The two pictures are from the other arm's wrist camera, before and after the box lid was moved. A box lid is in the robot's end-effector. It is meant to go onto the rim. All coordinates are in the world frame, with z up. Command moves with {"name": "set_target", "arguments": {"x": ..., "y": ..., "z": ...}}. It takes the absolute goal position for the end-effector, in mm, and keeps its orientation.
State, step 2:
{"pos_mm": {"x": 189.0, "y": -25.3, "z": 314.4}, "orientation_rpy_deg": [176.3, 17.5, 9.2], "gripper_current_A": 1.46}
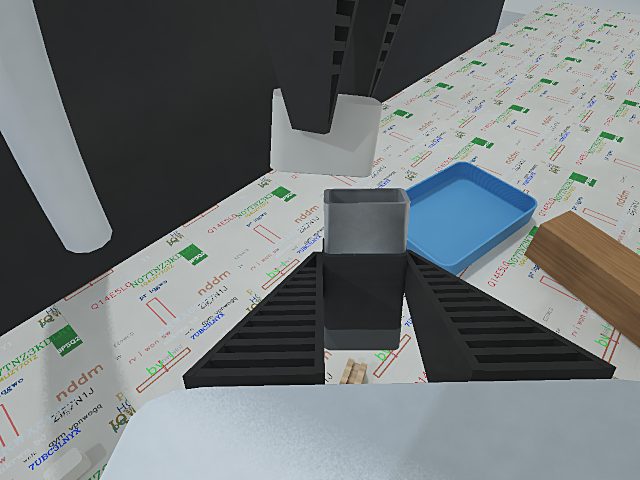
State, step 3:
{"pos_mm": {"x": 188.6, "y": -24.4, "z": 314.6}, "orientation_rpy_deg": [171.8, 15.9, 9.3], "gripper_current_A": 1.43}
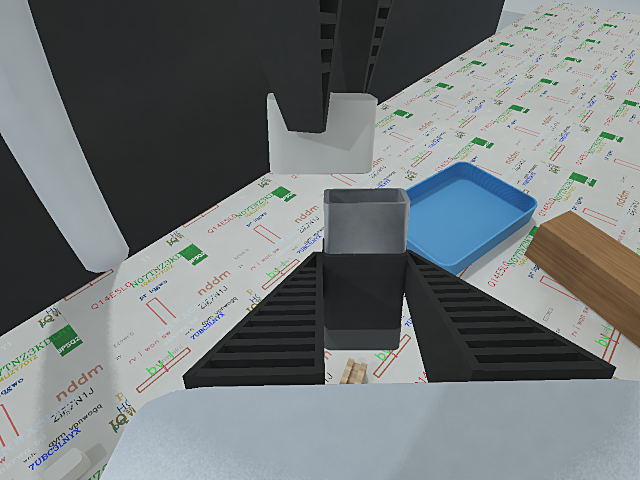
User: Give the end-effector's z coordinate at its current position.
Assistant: 314.6
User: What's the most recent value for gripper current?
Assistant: 1.43 A
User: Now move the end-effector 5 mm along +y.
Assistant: {"name": "set_target", "arguments": {"x": 188.6, "y": -19.4, "z": 314.6}}
